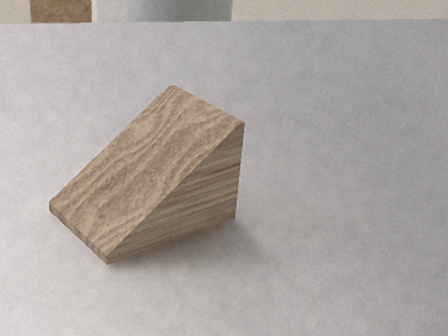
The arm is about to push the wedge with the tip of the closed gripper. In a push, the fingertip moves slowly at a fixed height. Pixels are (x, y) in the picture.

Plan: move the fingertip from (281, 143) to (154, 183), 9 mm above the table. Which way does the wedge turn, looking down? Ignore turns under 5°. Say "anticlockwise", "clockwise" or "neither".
neither
